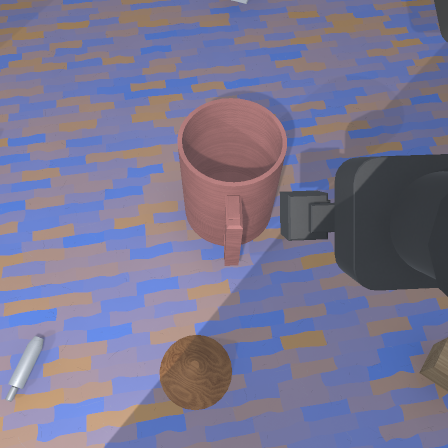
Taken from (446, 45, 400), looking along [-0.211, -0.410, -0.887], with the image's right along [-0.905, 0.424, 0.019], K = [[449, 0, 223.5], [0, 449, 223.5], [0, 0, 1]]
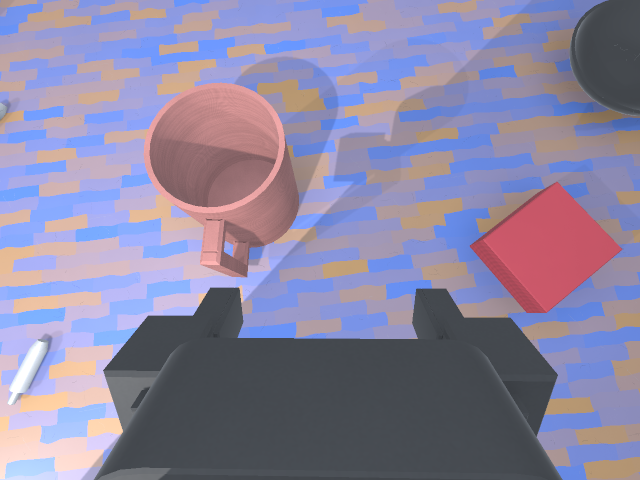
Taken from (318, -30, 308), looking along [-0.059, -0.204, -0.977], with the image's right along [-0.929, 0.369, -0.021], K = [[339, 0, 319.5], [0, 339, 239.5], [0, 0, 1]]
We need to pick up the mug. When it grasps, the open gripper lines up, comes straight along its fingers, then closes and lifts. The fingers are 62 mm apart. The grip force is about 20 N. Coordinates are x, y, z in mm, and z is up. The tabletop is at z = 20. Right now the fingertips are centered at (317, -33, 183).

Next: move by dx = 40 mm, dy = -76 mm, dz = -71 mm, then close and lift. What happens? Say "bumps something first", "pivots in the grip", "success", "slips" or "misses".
success

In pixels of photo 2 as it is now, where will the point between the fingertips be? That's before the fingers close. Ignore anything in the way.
(218, 213)
